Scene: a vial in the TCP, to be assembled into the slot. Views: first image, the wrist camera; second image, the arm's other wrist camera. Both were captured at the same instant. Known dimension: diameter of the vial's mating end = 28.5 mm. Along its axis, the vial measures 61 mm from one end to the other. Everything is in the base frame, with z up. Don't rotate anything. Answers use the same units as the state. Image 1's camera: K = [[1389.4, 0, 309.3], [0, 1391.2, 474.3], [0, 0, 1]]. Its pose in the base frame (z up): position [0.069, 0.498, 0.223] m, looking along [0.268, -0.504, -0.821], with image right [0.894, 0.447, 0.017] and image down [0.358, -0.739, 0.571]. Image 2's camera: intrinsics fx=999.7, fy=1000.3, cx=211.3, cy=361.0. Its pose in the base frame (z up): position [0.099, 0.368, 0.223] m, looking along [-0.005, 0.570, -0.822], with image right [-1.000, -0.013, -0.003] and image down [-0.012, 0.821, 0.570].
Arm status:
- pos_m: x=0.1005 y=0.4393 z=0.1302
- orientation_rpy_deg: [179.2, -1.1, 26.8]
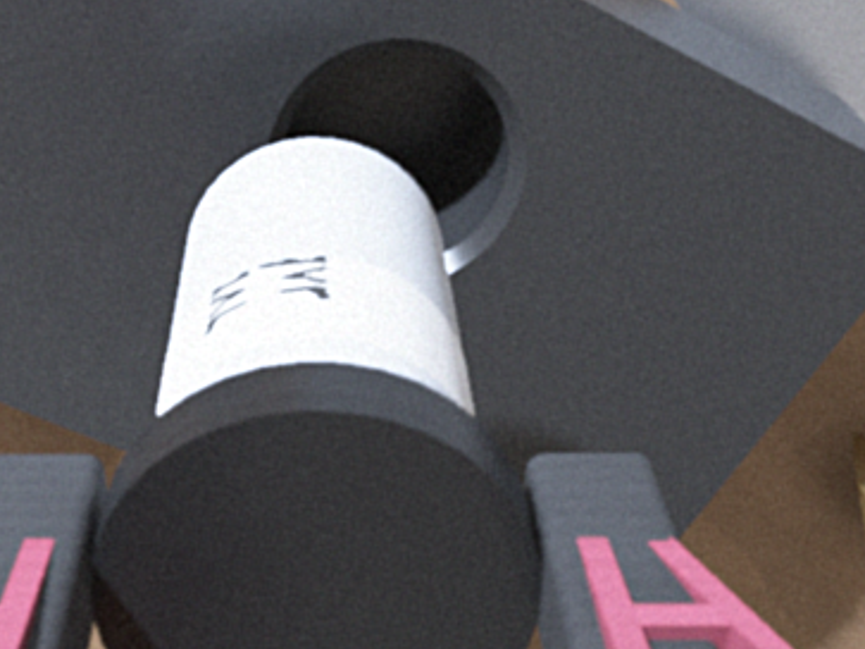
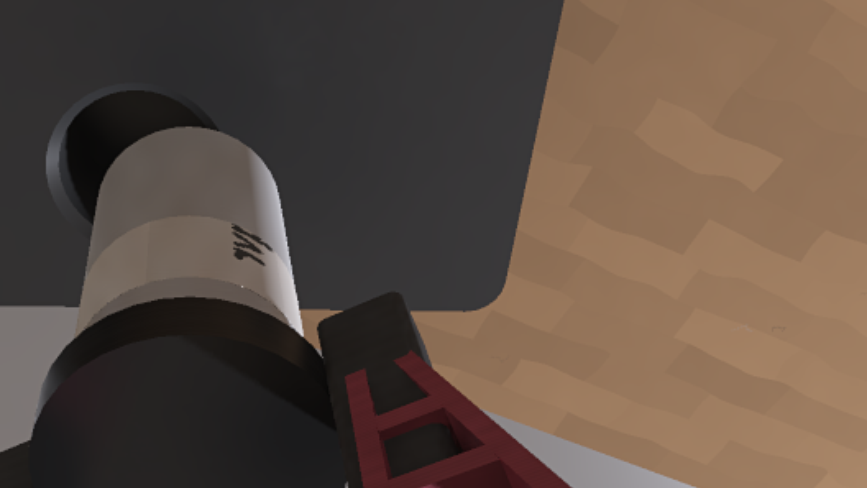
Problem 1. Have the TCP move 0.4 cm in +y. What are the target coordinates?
x=0.1005 y=0.4433 z=0.1302
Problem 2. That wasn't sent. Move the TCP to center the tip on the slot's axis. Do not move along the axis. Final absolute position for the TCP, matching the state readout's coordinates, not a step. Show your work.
Now at x=0.1005 y=0.4393 z=0.1302
Move by x=0.0096 y=0.0049 z=0.0000
x: 0.1005 + 0.0096 = 0.1101
y: 0.4393 + 0.0049 = 0.4442
z: 0.1302 + 0.0000 = 0.1302
Answer: x=0.1101 y=0.4442 z=0.1302
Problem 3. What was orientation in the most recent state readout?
[179.2, -1.1, 26.8]
